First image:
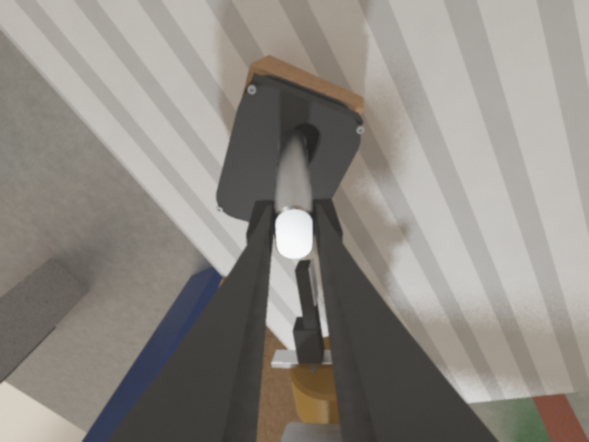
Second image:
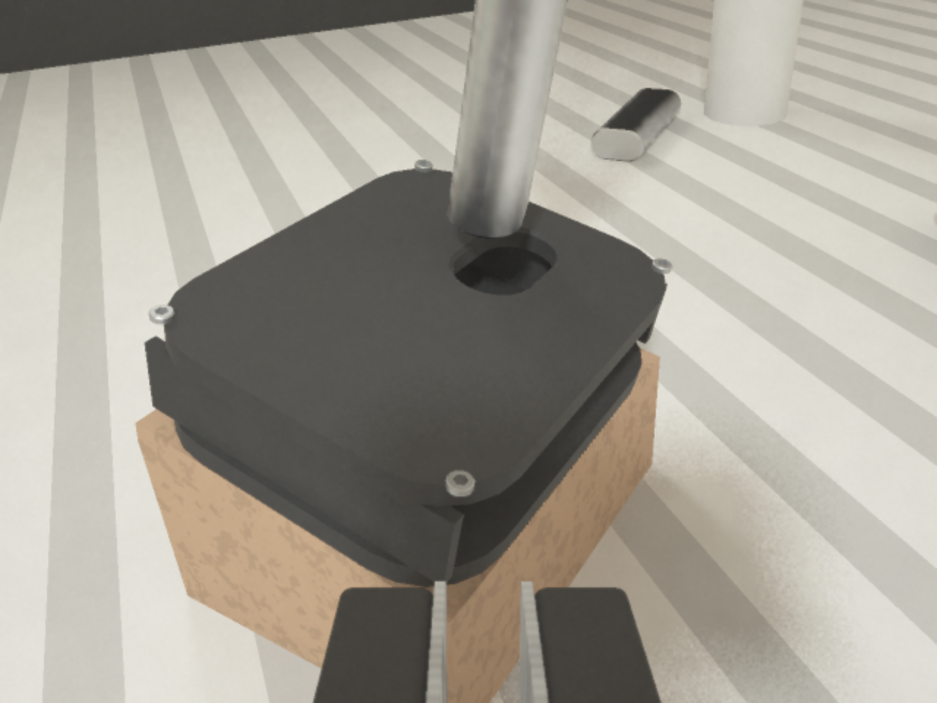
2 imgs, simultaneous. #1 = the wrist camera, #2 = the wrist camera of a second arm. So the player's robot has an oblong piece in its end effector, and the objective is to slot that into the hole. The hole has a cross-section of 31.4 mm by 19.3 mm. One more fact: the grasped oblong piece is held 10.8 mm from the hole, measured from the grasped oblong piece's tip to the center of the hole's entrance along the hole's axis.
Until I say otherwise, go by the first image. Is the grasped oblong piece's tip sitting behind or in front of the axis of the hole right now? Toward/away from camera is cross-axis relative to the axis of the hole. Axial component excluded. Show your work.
The first image: tip at (292, 150), hole at (302, 146)
The second image: tip at (488, 209), hole at (506, 258)
Let g be the gap along the axis, d the offset away from the first image's camera, and s the offset to the right in the first image
s ≈ -6.4 mm
In the first image it looks 2.2 mm out along the axis: 0.42 g + 0.91 d + 0.03 s = 2.2
In the second image it looks 10.5 mm out along the axis: 0.85 g - 0.53 d - 0.01 s = 10.5
Solving: g = 10.8 mm, d = -2.4 mm
Answer: In front
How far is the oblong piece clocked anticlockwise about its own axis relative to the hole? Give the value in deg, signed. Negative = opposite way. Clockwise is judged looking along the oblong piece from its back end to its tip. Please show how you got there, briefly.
Across its tip, its midline runs from (280, 151) to (304, 150)
Matched to the hole, that would run from (281, 147) to (303, 154)
So it's rolled about 21° anticlockwise
Answer: 21
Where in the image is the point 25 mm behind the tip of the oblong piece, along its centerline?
(292, 169)
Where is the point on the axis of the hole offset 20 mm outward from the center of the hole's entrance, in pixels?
(303, 160)
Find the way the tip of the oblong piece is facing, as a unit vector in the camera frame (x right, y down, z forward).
[-0.01, -0.61, 0.79]
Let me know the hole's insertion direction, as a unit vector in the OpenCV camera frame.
[-0.01, -0.62, 0.79]
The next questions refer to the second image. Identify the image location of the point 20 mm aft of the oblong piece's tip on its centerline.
(501, 130)
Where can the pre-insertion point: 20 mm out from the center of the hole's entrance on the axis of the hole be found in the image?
(520, 184)
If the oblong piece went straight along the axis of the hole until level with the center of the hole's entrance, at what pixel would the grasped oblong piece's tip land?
(482, 248)
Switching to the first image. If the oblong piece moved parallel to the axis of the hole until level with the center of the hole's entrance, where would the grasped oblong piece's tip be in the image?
(292, 143)
